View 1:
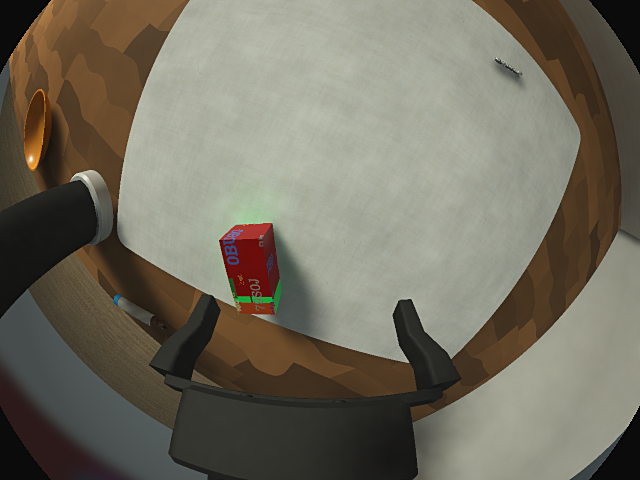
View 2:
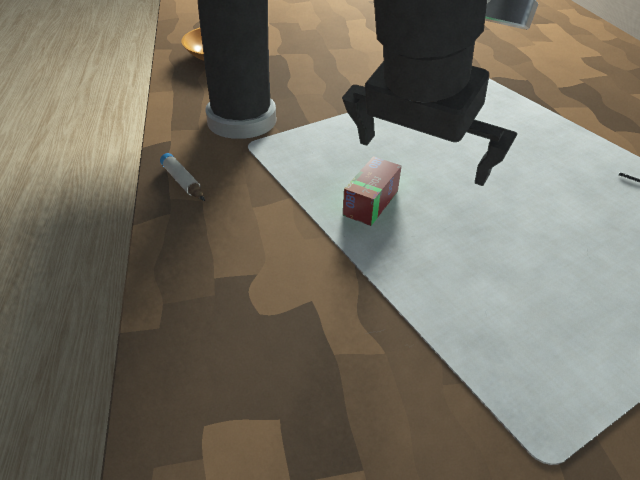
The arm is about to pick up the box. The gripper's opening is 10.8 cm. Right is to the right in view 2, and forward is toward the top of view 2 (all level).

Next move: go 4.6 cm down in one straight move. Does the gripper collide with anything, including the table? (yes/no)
yes
